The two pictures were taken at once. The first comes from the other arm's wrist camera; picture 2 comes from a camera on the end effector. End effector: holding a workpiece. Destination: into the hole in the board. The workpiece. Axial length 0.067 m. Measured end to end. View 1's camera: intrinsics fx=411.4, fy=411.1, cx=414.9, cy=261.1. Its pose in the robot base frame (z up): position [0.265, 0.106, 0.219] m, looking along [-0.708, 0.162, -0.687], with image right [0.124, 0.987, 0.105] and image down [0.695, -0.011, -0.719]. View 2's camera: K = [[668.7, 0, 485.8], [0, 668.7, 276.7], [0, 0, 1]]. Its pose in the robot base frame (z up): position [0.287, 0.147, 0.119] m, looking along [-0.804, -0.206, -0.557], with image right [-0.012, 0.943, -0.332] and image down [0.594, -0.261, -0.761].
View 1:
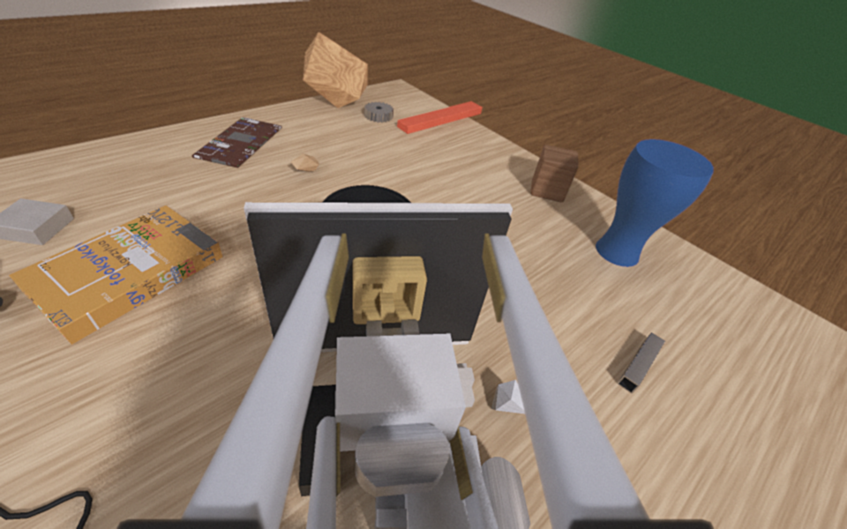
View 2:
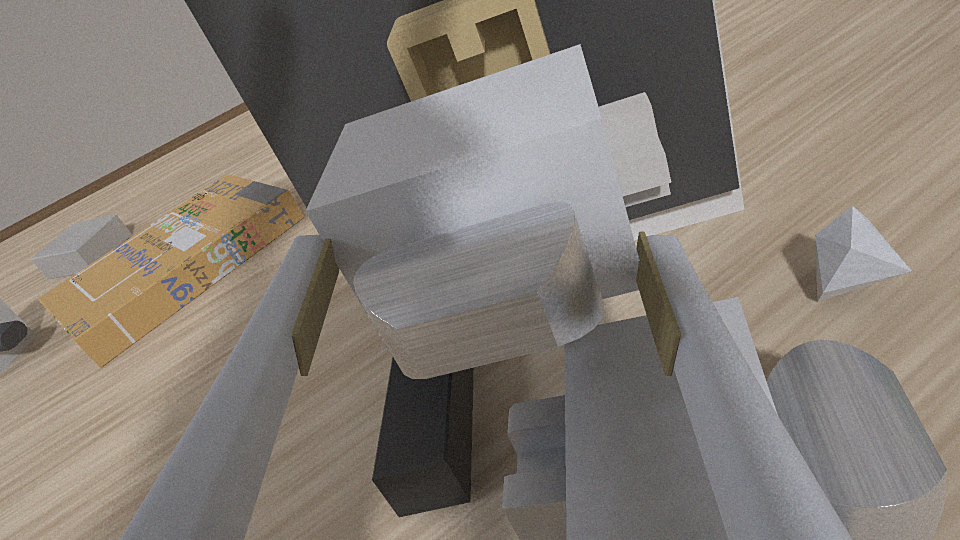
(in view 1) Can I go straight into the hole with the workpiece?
Not yet. Shift the workpiece 1.1 mm right and 5.6 mm closer to the camera. Then guide it straight in.
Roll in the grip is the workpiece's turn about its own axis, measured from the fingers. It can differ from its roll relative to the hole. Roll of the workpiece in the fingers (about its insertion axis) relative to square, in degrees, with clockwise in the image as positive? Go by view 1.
-19°
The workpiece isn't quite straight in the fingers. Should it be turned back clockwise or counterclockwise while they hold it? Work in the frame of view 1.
It should be turned back clockwise, 19 degrees.
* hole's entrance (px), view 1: (388, 301)
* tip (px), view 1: (390, 334)
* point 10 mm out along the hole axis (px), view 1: (390, 317)
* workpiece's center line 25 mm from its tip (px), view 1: (394, 382)
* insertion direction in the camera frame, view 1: [-0.14, -0.69, 0.71]
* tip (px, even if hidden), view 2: (487, 132)
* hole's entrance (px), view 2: (480, 82)
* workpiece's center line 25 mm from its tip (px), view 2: (484, 189)
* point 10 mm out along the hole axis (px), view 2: (480, 99)
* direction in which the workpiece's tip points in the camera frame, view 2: [0.02, -0.60, 0.80]
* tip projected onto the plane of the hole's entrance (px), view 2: (487, 105)
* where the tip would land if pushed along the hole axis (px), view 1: (387, 308)
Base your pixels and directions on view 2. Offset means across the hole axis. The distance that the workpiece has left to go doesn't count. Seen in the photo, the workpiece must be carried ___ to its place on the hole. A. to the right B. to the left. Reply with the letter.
B
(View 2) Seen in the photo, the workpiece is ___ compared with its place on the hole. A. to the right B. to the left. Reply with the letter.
A
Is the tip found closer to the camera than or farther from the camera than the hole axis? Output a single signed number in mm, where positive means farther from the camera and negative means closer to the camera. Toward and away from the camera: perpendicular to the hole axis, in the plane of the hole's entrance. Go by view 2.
5.5
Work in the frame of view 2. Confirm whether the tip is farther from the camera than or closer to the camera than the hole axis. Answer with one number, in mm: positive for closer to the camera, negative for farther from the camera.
-5.5
